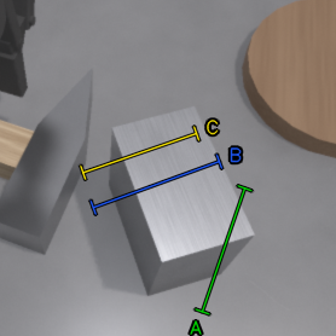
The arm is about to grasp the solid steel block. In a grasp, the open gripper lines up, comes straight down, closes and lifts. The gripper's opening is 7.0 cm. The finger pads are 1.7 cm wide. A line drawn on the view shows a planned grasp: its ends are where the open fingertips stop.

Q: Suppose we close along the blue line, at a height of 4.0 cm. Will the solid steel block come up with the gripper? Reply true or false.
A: true
